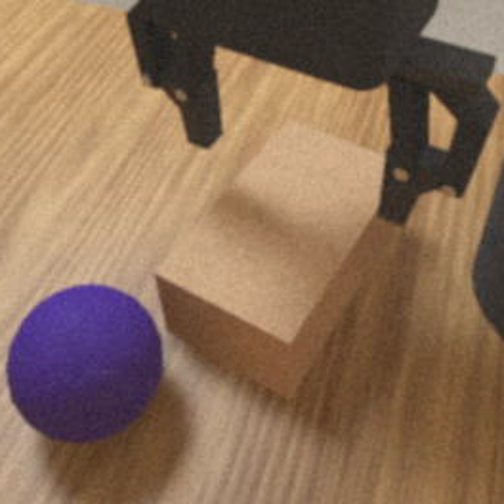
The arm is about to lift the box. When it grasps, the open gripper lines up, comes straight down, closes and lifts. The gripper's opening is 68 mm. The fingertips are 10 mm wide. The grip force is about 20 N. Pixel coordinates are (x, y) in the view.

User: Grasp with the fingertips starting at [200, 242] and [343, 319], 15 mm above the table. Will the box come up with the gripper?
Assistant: Yes
